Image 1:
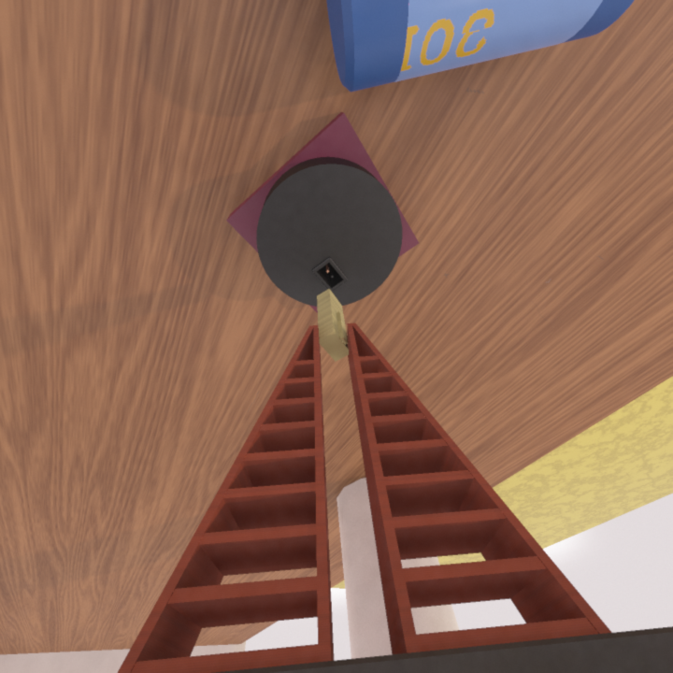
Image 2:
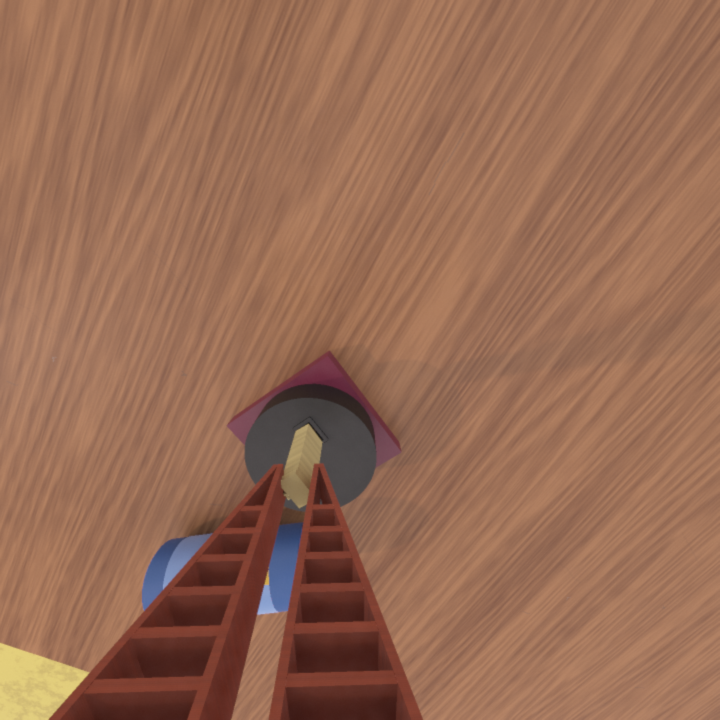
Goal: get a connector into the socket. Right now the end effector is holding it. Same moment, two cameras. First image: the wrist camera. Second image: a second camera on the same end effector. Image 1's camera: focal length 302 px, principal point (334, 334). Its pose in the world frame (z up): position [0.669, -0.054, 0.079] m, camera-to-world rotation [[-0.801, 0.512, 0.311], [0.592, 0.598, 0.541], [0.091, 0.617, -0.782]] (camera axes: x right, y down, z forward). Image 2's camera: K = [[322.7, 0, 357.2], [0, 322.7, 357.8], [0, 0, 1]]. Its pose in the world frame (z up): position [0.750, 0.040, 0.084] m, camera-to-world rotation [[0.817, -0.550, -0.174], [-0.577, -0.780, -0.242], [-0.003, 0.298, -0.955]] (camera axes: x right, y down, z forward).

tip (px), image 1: (329, 300)
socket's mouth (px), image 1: (330, 275)
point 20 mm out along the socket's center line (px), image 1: (335, 302)
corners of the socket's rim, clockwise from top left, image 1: (316, 271), (329, 262), (343, 279), (331, 288)
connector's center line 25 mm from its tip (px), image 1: (333, 340)
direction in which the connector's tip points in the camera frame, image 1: [-0.07, -0.60, 0.80]
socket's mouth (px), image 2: (310, 435)
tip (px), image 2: (309, 436)
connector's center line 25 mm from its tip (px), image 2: (299, 483)
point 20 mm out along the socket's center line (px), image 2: (301, 465)
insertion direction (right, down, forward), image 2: [0.00, -0.30, 0.95]
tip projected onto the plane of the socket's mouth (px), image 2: (312, 423)
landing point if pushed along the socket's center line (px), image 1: (327, 287)

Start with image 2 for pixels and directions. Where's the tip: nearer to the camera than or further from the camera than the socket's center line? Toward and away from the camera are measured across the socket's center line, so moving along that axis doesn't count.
nearer

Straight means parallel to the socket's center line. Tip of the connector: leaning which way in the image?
Left

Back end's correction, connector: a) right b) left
b

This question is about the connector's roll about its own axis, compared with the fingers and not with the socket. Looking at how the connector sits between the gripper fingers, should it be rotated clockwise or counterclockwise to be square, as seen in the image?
Clockwise

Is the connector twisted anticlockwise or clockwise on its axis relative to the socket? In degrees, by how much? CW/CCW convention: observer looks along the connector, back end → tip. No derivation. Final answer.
clockwise, 3.9°

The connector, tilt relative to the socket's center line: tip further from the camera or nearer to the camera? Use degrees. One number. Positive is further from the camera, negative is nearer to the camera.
-1.0

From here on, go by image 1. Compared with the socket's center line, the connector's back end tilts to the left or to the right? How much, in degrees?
left, 1.3°
